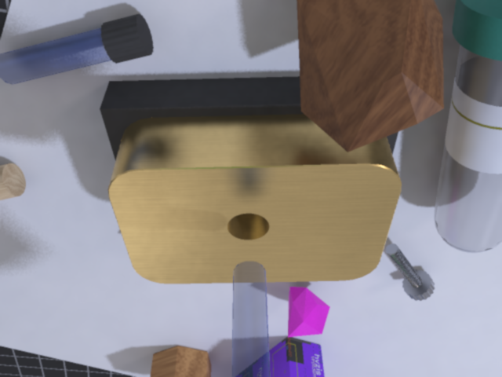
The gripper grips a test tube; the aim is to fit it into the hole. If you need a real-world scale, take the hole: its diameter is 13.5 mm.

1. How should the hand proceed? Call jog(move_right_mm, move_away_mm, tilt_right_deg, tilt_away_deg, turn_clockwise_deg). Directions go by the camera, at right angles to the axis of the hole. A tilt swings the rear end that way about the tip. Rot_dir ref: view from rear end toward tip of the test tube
jog(-0.2, 0.8, 0, 0, 0)
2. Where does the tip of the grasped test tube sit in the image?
[249, 269]
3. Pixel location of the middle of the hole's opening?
[248, 227]
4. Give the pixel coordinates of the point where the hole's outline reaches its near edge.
[248, 213]
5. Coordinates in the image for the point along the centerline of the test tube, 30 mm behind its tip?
[250, 369]
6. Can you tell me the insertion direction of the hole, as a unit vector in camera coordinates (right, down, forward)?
[-0.01, -0.72, 0.70]
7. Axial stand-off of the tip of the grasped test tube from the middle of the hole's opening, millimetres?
16.7 mm
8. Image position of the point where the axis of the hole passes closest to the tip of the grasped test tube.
[248, 271]
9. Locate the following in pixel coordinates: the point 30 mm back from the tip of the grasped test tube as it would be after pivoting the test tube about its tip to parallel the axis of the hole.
[250, 369]
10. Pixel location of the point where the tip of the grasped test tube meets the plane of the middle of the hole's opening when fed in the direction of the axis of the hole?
[248, 225]
